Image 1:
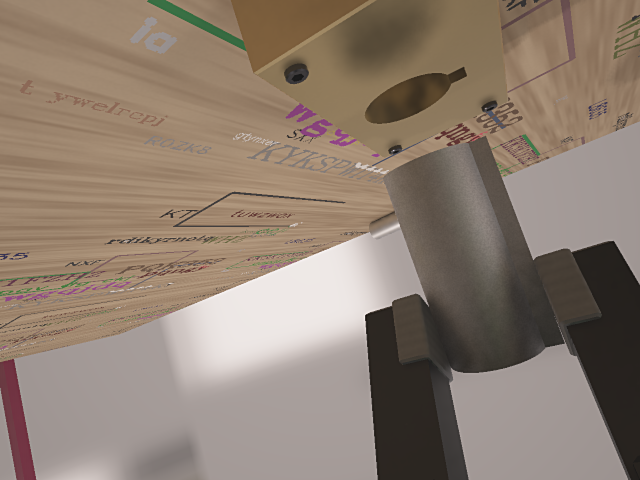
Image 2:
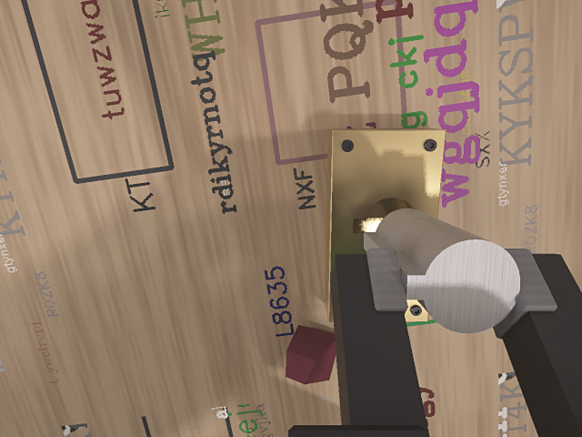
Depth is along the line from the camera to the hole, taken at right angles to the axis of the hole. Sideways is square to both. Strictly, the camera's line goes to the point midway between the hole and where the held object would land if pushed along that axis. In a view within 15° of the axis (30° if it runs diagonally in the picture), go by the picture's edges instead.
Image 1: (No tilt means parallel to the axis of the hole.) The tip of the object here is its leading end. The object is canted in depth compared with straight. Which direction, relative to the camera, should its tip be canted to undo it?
Away from the camera

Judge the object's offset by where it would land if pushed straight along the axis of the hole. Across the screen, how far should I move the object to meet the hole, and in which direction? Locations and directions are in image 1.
1.0 mm to the right

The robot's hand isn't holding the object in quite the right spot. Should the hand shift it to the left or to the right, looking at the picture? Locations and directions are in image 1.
It should shift it to the right.

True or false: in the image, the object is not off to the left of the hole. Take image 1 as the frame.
False
